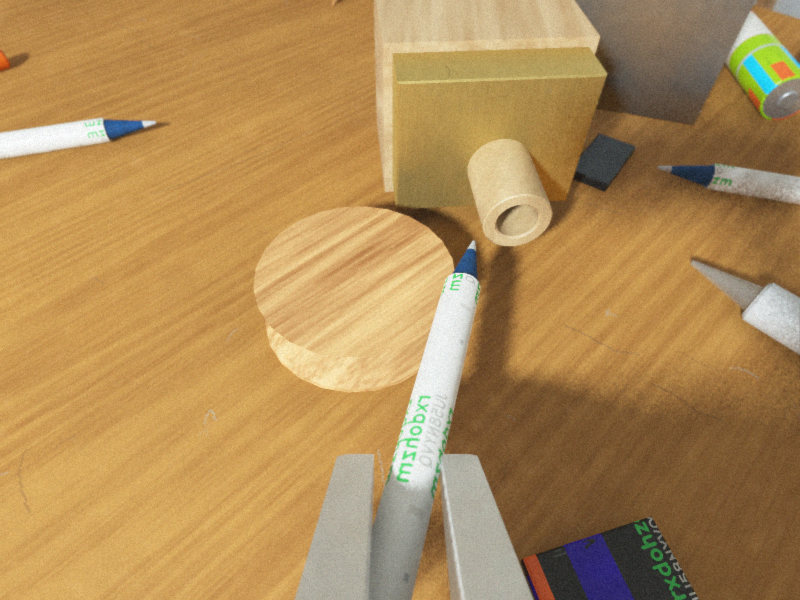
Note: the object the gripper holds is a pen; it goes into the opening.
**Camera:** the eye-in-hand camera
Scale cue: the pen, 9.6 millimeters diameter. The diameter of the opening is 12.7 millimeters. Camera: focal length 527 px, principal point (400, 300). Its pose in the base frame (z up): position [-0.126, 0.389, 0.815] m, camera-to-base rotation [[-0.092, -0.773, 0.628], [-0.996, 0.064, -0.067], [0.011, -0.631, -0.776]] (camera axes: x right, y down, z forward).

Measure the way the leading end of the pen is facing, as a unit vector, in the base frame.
[0.94, -0.34, -0.09]

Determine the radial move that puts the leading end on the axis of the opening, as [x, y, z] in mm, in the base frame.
[0.0, -15.0, -0.8]

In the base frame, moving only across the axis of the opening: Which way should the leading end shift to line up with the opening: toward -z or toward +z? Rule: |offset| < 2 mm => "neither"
neither

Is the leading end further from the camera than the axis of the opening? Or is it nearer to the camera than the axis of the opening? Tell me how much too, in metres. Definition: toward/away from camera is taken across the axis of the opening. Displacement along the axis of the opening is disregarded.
0.006 m nearer

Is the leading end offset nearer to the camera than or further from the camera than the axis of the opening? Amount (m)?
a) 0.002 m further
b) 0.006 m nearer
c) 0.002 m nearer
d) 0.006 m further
b

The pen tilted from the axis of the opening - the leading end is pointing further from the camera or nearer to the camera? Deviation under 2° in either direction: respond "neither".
Further

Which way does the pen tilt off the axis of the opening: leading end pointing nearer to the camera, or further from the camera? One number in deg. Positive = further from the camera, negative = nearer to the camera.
12.4

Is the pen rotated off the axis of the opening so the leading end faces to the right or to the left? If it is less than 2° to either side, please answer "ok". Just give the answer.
Right
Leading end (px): (473, 242)
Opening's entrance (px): (517, 222)
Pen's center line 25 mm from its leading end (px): (458, 301)
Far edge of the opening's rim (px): (521, 236)
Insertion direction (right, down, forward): [-0.09, -0.77, 0.63]
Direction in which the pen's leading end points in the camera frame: [0.25, -0.69, 0.68]
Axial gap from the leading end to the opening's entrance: 0.008 m
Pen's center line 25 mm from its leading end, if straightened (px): (491, 309)
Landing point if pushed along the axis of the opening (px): (468, 222)
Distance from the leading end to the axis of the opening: 0.015 m
